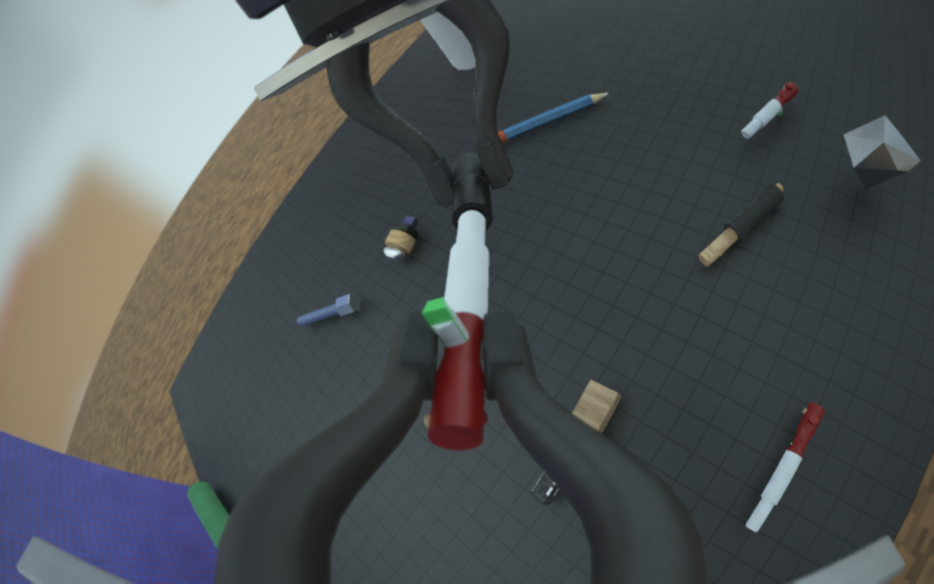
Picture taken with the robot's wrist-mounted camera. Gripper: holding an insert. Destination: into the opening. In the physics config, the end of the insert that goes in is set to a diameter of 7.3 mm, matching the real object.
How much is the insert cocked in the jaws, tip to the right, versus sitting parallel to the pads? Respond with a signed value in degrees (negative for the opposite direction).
4

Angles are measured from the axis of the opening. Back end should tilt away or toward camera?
away

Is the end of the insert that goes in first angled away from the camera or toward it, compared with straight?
away

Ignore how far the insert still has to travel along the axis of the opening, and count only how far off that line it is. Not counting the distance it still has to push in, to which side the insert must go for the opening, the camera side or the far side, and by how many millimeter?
To the far side, 7 mm.

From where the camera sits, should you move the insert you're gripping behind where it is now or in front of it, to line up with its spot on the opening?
Behind

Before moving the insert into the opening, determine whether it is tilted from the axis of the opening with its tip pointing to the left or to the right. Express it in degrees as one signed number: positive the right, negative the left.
3

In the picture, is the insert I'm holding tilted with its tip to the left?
No

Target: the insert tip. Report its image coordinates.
[472, 219]

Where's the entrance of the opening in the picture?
[472, 219]

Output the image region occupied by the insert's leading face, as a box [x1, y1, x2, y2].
[461, 210, 483, 228]

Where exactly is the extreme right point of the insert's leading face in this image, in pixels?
[483, 219]

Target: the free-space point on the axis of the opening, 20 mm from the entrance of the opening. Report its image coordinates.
[473, 262]

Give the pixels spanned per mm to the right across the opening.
3.3

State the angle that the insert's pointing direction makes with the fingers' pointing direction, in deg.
16°

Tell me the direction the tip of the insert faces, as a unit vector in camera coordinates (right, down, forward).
[0.05, -0.68, 0.73]

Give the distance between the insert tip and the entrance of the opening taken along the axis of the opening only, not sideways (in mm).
10 mm

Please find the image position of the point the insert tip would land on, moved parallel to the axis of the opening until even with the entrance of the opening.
[471, 201]

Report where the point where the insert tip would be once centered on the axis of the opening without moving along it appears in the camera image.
[473, 238]
